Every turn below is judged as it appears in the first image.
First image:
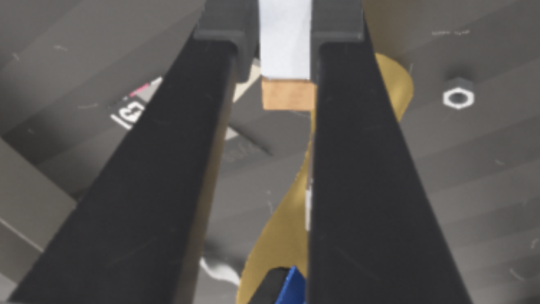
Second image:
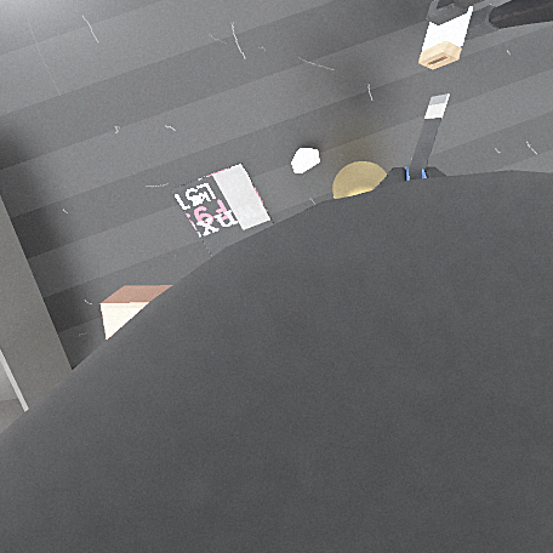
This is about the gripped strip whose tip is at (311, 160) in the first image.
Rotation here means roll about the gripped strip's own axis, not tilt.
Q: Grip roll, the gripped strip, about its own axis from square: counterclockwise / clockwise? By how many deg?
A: counterclockwise, 21 deg
